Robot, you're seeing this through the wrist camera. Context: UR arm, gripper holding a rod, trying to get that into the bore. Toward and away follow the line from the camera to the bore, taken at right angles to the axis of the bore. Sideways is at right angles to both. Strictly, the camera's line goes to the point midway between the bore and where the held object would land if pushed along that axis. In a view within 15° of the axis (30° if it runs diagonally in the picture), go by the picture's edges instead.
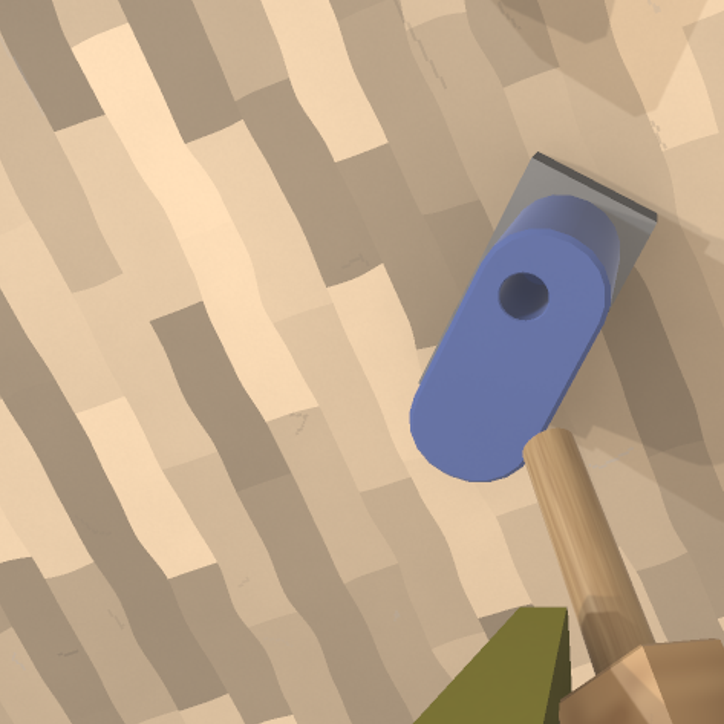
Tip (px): (548, 447)
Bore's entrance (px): (524, 297)
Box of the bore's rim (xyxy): [499, 273, 548, 320]
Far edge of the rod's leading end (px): (537, 465)
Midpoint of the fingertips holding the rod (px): (665, 656)
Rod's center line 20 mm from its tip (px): (598, 583)
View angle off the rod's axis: 53 degrees
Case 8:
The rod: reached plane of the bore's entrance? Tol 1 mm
No
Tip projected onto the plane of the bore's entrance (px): (583, 325)
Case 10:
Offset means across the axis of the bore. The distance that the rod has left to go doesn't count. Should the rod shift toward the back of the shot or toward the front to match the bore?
Toward the front
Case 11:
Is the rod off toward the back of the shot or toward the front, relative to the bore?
Toward the back
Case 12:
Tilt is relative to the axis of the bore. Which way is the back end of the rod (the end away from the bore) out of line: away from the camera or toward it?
Away from the camera
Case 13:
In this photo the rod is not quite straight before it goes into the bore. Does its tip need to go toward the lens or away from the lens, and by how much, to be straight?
Away from the lens, 15°
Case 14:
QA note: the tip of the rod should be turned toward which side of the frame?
Right
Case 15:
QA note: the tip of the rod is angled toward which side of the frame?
Left
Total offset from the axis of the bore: 12 mm
